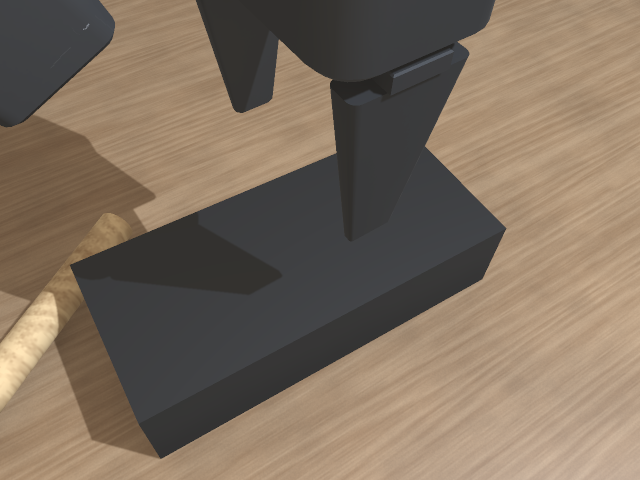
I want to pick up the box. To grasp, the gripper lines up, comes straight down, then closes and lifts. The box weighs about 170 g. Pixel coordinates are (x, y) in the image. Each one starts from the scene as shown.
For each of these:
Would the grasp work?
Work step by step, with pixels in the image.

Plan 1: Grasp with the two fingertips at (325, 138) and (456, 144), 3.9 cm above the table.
Way in: clear.
The fingers overlap it by 0.6 cm from their tips.
They meet a corner or a slope.
That's too steep for friction to hold.
Answer: No

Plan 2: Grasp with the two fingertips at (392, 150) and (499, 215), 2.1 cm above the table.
Way in: clear.
The fingers overlap it by 2.4 cm from their tips.
They meet a corner or a slope.
That's too steep for friction to hold.
Answer: No
